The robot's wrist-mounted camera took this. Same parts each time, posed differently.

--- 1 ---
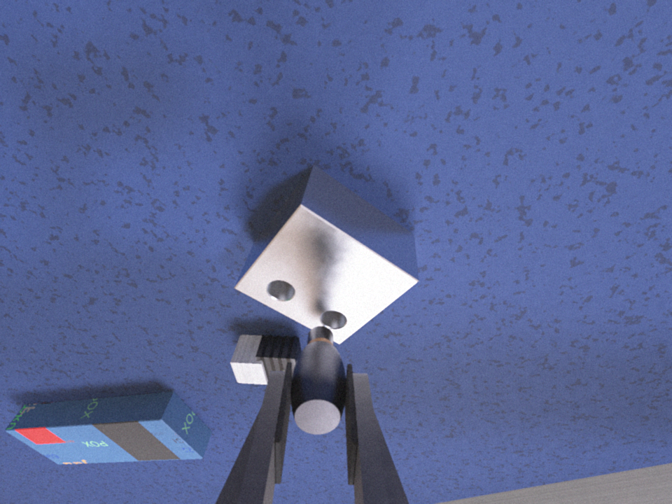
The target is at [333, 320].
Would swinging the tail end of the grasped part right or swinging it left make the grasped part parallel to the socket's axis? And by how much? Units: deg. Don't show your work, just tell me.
Left, 4°
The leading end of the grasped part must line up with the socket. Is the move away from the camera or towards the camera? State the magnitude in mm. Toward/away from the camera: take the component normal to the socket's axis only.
Towards, 2.8 mm
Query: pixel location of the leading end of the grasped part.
[320, 336]

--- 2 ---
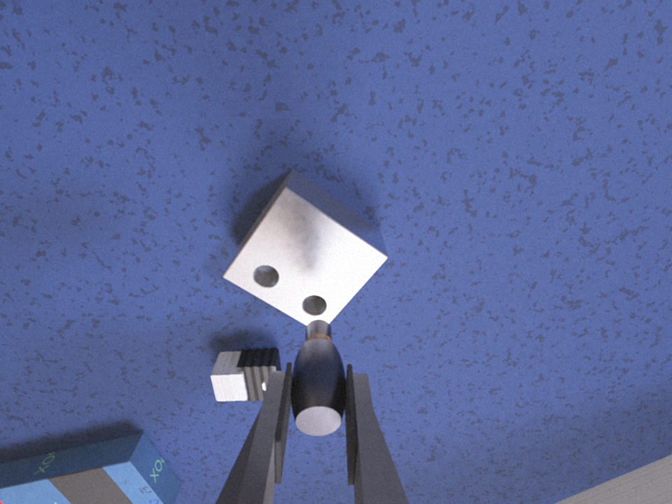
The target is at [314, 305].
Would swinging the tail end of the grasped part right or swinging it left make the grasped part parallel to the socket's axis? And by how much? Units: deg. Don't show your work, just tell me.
Left, 2°
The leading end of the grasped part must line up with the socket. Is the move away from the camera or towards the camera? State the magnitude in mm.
Away, 3.2 mm
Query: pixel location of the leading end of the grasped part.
[318, 328]

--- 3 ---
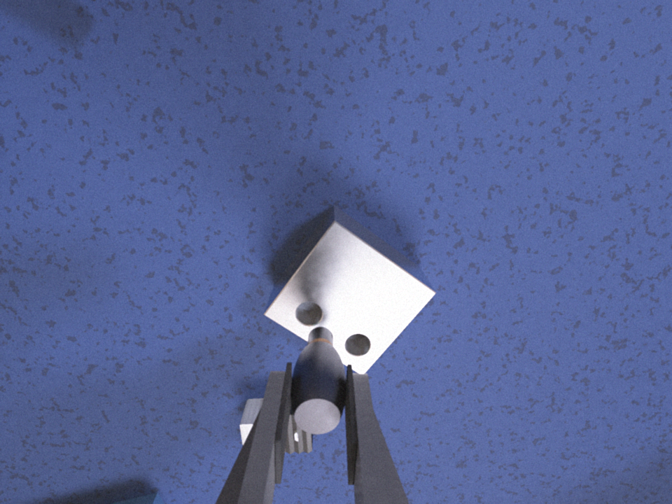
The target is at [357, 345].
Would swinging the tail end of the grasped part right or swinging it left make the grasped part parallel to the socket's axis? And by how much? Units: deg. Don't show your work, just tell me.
0°
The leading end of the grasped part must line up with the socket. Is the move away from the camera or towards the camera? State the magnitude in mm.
Away, 9.4 mm
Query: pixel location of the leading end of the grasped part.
[320, 336]

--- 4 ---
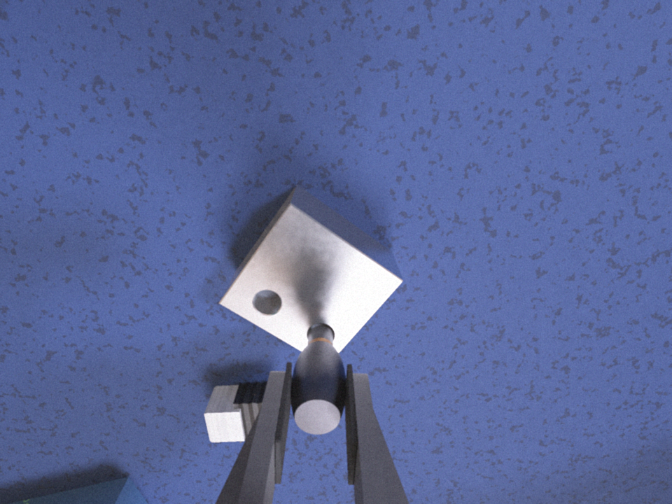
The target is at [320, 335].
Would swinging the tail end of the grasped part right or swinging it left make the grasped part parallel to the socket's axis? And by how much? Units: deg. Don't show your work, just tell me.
0°
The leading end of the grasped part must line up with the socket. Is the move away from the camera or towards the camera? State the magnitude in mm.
0.0 mm
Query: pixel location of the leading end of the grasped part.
[320, 336]

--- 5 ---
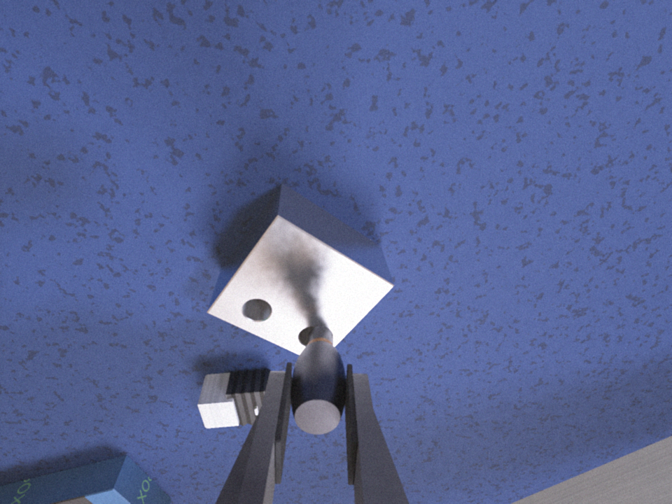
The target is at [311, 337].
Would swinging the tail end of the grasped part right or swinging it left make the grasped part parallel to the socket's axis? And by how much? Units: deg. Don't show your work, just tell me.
Right, 3°
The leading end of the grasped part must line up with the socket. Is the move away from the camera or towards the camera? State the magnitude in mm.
Away, 1.3 mm
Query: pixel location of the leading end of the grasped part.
[320, 336]
